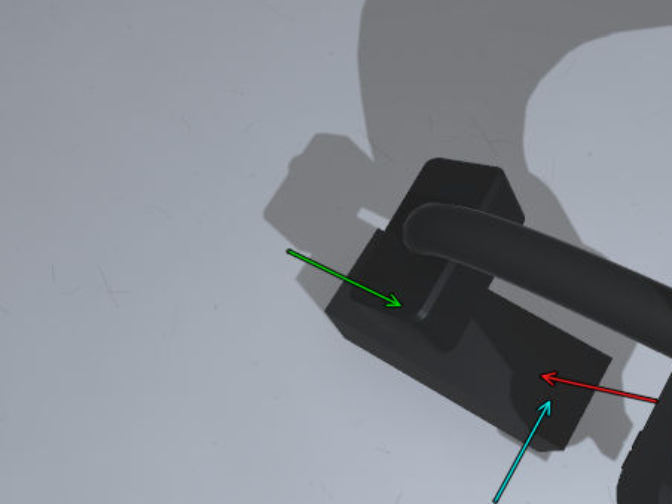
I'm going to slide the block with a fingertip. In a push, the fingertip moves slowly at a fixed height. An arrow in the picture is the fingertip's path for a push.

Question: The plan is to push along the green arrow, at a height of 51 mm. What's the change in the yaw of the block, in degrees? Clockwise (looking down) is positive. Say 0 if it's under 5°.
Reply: 0
